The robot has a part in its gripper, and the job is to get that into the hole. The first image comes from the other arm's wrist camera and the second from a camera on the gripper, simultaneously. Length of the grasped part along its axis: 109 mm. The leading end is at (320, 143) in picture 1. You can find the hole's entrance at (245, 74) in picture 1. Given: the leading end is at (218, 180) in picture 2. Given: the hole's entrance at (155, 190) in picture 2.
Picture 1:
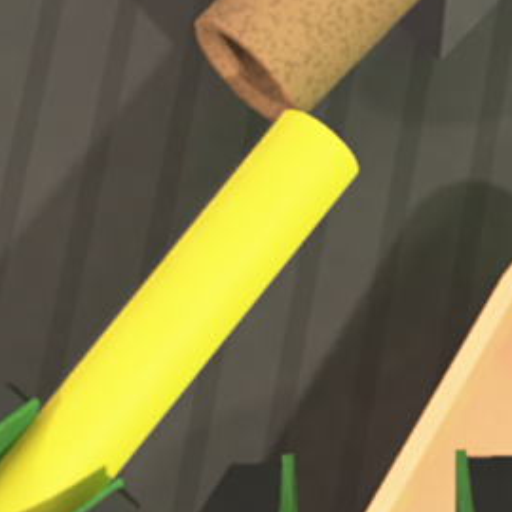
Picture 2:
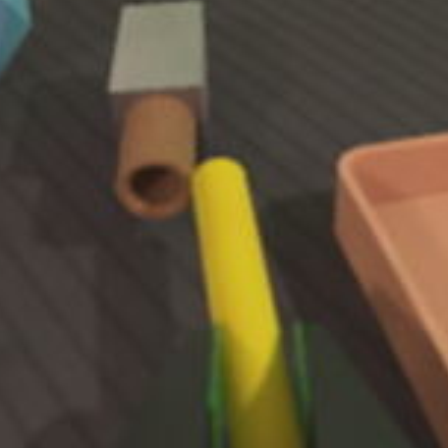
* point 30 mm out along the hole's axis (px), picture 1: (89, 231)
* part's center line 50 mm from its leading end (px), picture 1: (81, 439)
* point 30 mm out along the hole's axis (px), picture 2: (150, 279)
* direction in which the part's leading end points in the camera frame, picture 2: [-0.14, -0.79, 0.60]
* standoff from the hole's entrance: 2 mm
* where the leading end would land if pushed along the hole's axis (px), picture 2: (218, 176)
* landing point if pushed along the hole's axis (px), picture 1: (328, 135)

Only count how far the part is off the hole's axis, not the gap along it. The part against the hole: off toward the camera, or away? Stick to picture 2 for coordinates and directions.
toward the camera

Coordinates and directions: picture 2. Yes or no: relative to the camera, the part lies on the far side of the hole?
No

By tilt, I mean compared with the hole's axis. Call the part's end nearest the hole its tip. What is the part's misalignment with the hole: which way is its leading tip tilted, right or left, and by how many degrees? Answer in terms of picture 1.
Left, 5 degrees
